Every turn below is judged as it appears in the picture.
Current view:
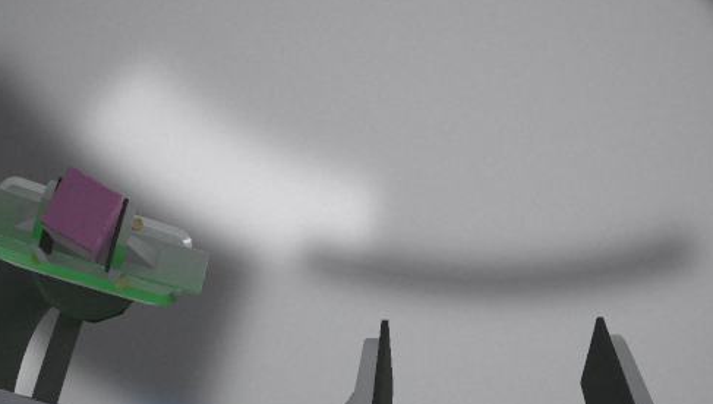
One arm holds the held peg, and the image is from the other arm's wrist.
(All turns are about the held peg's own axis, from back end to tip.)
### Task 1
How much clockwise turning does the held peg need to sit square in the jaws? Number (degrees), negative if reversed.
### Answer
-12
